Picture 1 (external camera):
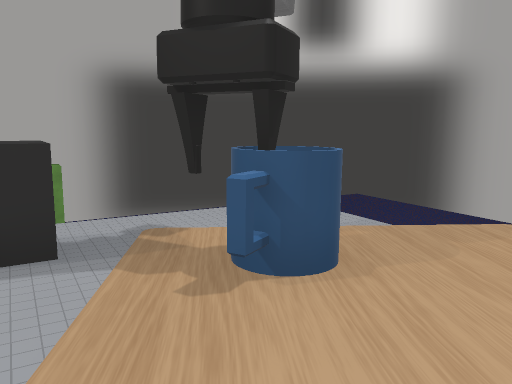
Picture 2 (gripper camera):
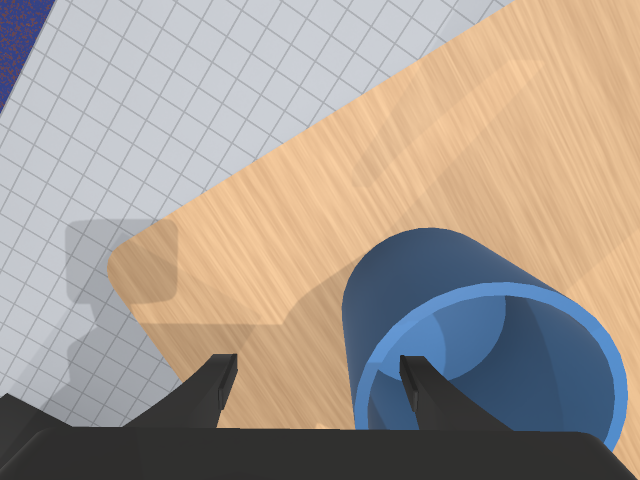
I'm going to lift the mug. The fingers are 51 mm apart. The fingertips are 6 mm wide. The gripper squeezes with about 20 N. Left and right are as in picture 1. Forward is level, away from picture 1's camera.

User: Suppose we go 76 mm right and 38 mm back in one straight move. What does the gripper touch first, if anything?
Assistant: The mug
